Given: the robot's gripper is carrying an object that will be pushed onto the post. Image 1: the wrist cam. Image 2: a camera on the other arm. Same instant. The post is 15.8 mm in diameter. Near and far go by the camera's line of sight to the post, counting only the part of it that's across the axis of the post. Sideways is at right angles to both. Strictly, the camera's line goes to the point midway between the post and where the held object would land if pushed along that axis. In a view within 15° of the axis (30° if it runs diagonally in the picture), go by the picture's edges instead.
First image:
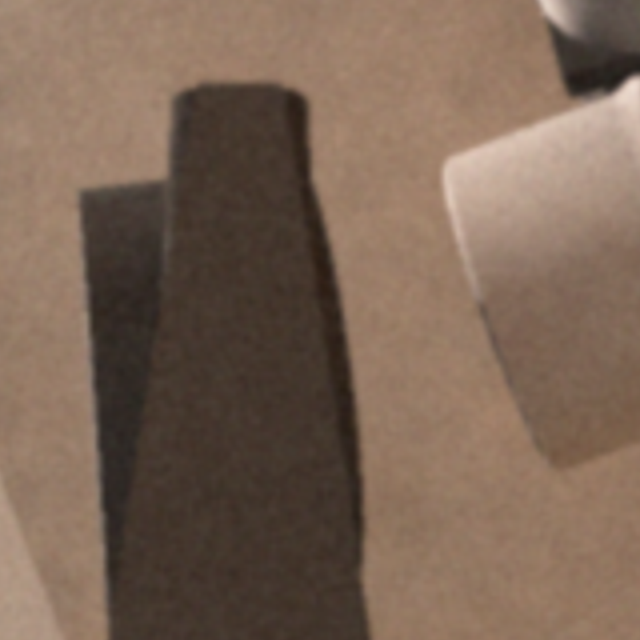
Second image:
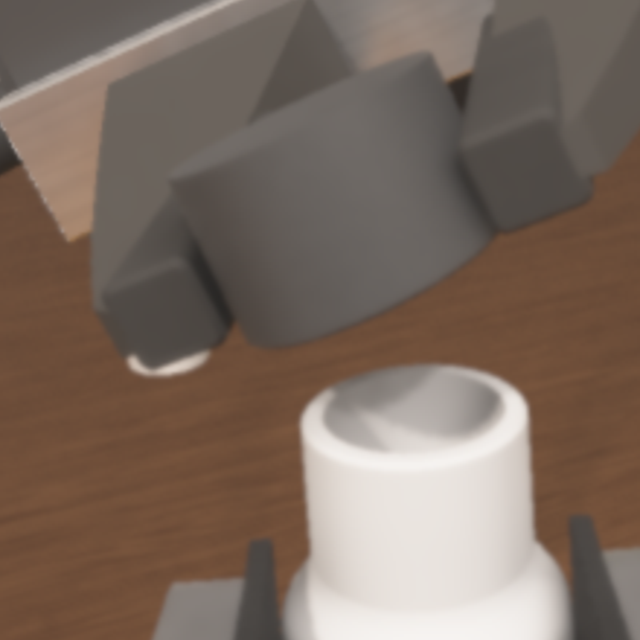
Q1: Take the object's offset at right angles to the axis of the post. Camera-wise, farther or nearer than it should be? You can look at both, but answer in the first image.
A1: Nearer
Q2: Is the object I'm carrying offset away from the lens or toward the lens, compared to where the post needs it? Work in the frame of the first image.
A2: It's offset toward the lens.
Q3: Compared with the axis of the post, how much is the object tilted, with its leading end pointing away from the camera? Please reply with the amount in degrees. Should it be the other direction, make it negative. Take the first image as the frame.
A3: 19
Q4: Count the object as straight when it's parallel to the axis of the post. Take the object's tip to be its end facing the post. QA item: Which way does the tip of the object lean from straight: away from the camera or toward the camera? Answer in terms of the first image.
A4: The tip leans 19° away from the camera.
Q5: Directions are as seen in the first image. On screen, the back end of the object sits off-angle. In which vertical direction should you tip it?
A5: Down
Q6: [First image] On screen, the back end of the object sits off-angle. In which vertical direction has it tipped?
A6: Up
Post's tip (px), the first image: [497, 310]
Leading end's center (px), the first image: [325, 364]
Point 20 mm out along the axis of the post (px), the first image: [162, 436]
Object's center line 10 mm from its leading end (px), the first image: [142, 390]
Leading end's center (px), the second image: [377, 276]
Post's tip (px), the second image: [413, 410]
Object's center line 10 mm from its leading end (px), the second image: [316, 147]
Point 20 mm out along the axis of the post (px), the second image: [395, 132]
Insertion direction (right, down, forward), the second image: [0.06, 0.99, 0.14]
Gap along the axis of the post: 9.6 mm
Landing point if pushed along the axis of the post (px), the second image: [386, 405]
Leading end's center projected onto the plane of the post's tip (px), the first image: [489, 302]
